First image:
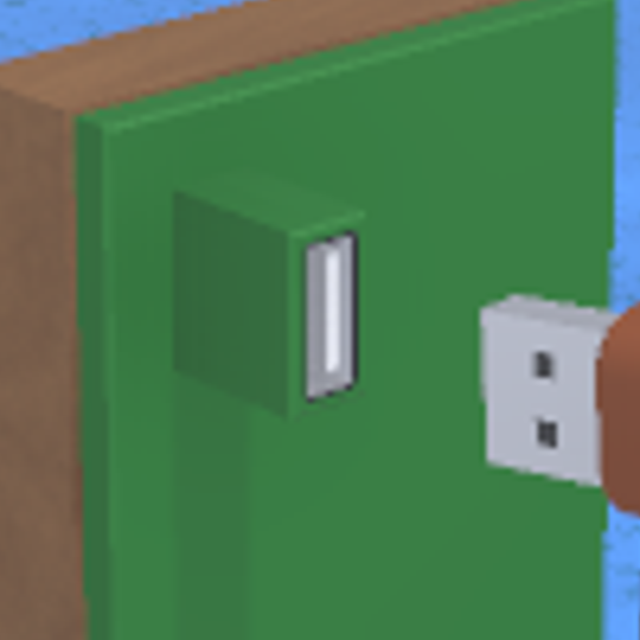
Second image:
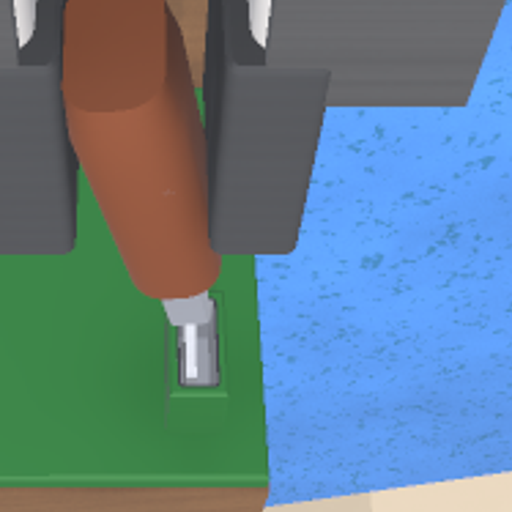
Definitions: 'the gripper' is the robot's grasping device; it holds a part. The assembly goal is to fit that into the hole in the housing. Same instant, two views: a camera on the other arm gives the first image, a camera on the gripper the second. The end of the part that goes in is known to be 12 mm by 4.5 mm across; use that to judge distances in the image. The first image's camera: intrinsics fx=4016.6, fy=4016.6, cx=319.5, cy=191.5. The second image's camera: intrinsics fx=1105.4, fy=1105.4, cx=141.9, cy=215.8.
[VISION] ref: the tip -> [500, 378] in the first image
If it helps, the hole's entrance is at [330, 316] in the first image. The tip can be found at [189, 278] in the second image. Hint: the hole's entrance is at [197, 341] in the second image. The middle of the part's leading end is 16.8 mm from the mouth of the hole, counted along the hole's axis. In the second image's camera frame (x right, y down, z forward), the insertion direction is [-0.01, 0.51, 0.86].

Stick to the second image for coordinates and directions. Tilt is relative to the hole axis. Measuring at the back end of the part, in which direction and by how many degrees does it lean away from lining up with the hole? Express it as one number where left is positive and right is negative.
+10°
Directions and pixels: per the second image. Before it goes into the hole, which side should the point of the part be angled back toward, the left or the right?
It should be angled back toward the left.
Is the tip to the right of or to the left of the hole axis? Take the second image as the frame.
left
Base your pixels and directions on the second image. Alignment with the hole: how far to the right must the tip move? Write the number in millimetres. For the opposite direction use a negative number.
+2.0
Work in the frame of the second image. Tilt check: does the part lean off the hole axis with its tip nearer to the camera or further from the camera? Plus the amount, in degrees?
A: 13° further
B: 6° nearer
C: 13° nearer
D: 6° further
D
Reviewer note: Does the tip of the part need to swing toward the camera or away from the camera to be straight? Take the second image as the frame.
The tip needs to swing 6° toward the camera.
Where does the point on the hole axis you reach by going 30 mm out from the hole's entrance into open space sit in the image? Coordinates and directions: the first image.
[608, 428]
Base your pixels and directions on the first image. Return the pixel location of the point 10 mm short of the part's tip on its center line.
[611, 400]
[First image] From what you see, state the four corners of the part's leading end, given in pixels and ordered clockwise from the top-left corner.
[478, 309], [514, 293], [521, 445], [485, 463]
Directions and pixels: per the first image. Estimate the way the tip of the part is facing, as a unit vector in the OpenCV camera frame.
[-0.78, -0.13, 0.61]
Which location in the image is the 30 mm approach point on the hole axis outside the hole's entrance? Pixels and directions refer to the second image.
[213, 226]
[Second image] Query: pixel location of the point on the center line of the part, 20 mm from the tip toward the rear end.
[164, 202]
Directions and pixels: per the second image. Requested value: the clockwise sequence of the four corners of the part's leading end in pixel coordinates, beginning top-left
[169, 234], [206, 231], [209, 324], [171, 326]
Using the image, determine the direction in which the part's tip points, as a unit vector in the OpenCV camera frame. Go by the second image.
[0.16, 0.44, 0.88]
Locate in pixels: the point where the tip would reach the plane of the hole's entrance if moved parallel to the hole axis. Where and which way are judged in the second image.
[182, 337]
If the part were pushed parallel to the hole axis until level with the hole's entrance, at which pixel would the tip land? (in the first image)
[349, 317]
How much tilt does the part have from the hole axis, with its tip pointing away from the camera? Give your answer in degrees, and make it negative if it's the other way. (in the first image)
-7
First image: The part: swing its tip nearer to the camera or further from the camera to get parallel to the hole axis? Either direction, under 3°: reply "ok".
further
